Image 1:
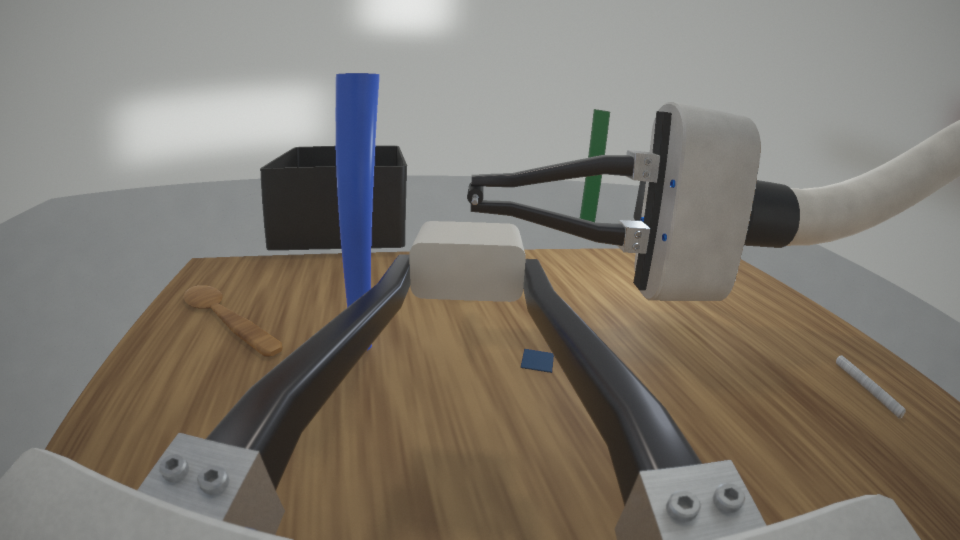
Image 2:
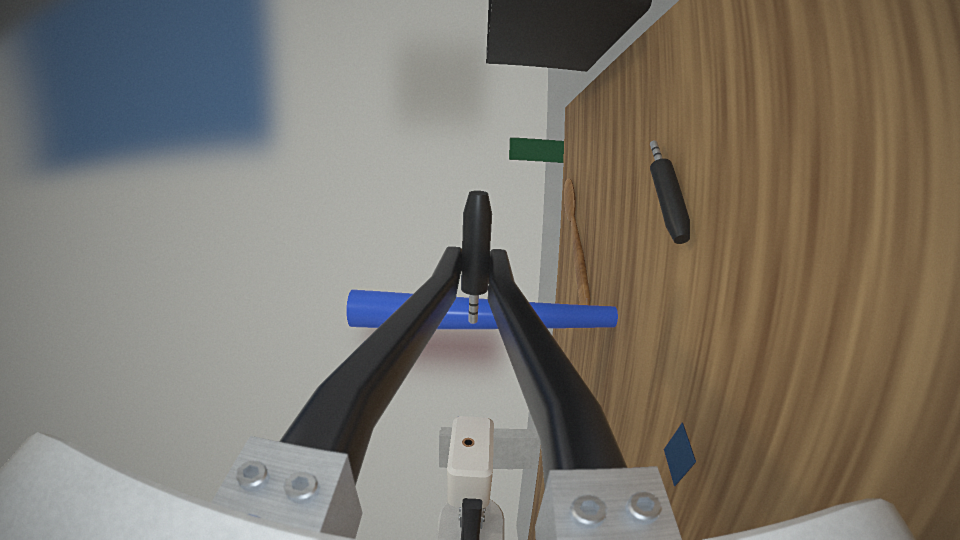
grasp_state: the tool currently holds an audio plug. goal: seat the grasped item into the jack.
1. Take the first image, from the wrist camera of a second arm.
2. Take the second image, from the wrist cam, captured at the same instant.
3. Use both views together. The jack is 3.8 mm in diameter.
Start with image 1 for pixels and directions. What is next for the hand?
It's lined up and straight, so guide it straight in.
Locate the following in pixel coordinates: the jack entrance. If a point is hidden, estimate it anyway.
[470, 241]
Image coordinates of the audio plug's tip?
[474, 202]
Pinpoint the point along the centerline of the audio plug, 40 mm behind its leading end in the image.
[476, 188]
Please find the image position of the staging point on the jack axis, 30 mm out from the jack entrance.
[472, 220]
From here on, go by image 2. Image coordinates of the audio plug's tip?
[472, 322]
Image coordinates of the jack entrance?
[468, 442]
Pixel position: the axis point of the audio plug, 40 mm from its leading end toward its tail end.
[477, 220]
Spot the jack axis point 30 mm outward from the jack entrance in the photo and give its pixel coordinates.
[470, 396]
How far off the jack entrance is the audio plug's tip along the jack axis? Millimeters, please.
67.4 mm
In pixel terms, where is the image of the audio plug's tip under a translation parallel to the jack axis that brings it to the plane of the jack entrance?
[468, 442]
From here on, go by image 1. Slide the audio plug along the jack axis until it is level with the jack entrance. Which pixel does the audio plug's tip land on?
[470, 241]
